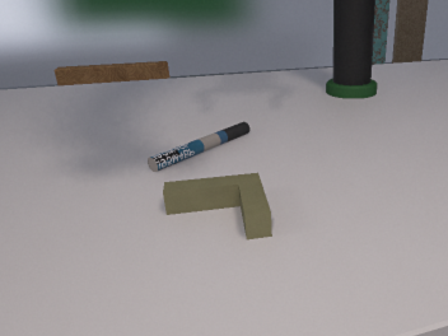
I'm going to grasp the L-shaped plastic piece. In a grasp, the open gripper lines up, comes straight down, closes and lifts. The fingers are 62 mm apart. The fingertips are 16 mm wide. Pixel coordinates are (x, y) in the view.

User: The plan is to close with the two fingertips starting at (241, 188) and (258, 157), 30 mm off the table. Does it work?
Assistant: No.
